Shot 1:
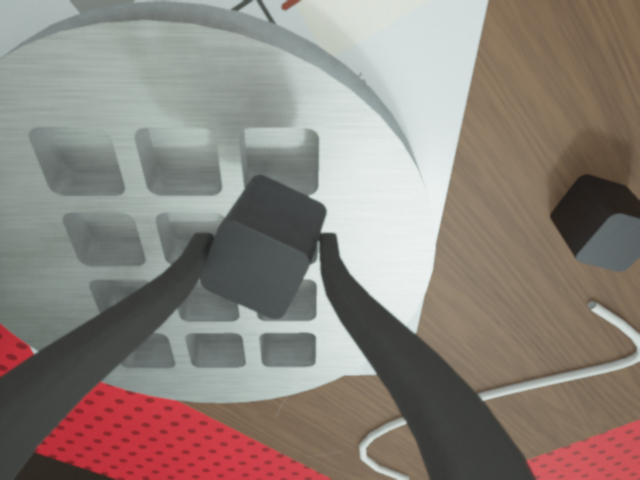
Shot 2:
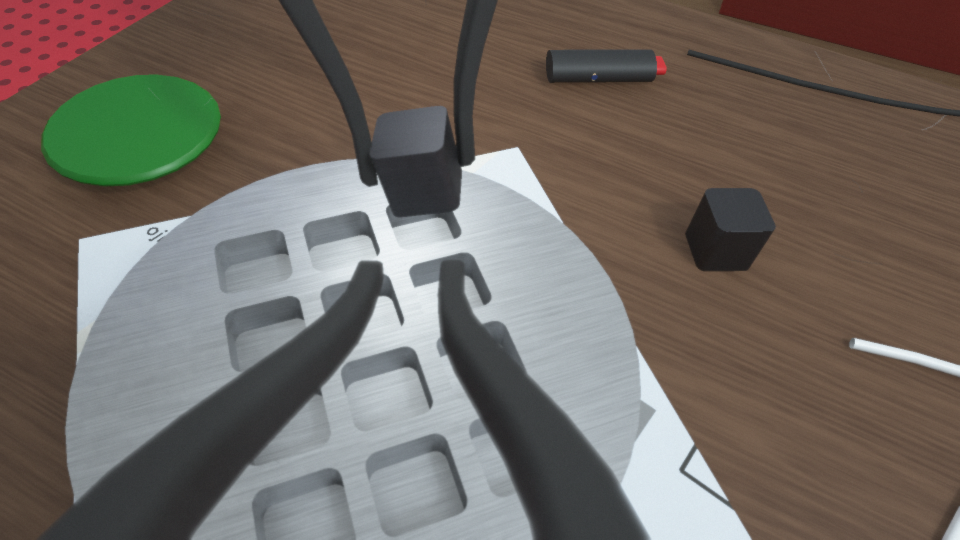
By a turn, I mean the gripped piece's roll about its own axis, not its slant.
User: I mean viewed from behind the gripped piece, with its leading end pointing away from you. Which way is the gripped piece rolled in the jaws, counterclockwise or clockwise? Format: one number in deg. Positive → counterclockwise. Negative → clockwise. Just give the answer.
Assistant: -23
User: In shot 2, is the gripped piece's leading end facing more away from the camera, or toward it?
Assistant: away
